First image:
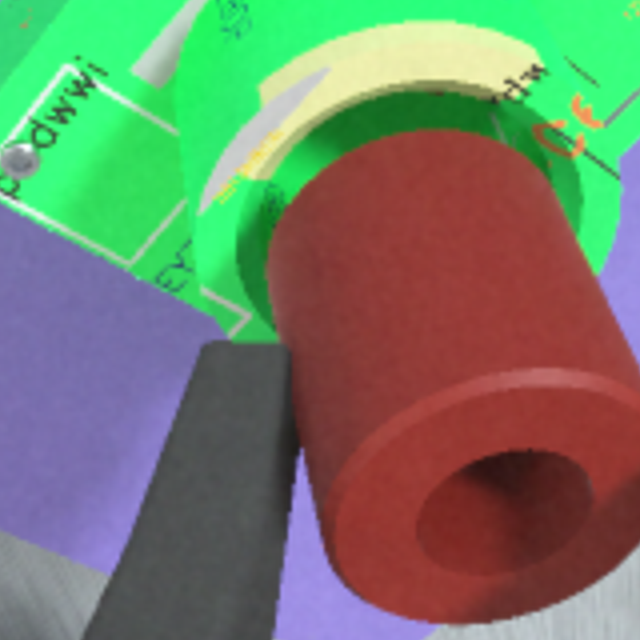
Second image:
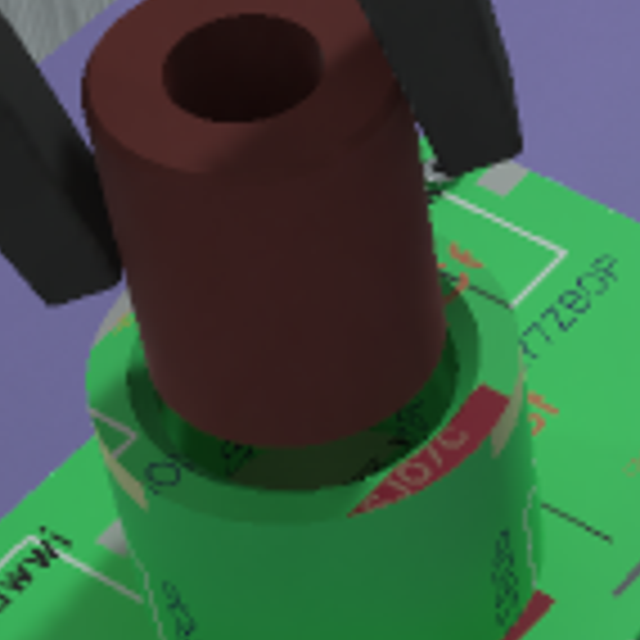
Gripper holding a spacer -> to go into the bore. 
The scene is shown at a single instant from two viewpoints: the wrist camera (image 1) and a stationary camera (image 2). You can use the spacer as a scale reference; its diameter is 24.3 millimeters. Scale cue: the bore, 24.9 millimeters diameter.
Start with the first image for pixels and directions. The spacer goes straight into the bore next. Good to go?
Yes. It's lined up and straight, so slide it straight in.

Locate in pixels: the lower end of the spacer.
(417, 259)

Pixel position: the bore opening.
(412, 234)

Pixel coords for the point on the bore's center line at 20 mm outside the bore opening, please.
(469, 399)

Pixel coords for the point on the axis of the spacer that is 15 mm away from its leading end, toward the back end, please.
(460, 384)

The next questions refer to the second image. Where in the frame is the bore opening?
(304, 360)

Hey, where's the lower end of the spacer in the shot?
(296, 336)

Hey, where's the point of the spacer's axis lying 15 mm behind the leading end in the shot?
(269, 198)

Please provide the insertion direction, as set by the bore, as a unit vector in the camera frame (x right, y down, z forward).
[0.01, 0.60, 0.80]

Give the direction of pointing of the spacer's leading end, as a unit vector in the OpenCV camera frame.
[0.01, 0.60, 0.80]

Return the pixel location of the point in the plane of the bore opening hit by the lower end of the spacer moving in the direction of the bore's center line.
(301, 362)

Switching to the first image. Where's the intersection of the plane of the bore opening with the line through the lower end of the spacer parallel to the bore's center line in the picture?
(409, 236)

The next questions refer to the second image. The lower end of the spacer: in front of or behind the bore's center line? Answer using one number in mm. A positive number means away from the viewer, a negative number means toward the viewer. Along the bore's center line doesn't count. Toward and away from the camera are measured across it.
-0.2

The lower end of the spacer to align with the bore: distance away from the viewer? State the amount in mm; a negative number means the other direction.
0.2
